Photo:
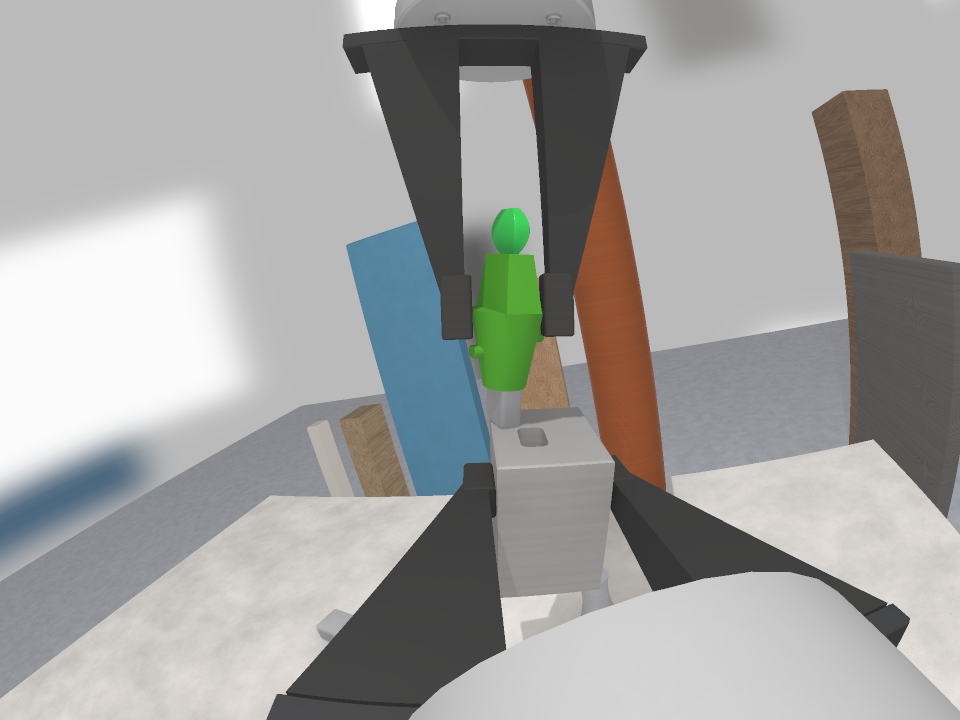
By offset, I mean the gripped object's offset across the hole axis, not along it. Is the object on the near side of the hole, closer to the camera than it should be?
No
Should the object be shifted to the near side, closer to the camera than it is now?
Yes
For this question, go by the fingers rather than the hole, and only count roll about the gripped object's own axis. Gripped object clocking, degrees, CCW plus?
+20°
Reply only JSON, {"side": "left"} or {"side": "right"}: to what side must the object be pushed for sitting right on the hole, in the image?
{"side": "right"}
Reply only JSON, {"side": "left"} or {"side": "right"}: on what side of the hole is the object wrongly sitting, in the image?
{"side": "left"}
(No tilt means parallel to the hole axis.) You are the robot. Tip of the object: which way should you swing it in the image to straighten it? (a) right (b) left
a
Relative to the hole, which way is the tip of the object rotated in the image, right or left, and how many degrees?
Left, 3 degrees
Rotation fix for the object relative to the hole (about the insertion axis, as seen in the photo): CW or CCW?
CW
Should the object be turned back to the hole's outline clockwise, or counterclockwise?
clockwise
